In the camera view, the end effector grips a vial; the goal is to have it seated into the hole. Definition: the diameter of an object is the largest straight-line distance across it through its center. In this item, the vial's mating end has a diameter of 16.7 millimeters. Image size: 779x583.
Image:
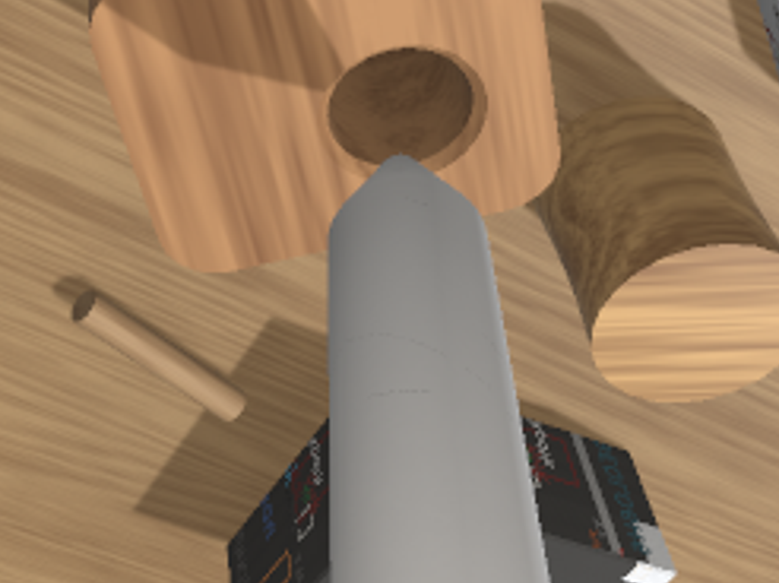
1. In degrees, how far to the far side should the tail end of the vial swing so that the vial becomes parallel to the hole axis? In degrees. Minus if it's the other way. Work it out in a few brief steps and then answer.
If it were straight, the vial would be seen about 40° from end-on
It's seen about 32° from end-on
Its tail end leans 40 - 32 = 8° to the near side, so its leading end points to the far side
=> 8

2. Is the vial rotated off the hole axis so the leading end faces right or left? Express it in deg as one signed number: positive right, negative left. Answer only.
5
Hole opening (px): [402, 115]
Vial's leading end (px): [400, 170]
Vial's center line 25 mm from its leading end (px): [412, 300]
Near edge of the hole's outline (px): [385, 58]
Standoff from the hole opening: 10.2 mm
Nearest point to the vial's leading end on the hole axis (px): [417, 168]
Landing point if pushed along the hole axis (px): [384, 117]
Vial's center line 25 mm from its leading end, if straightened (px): [444, 324]
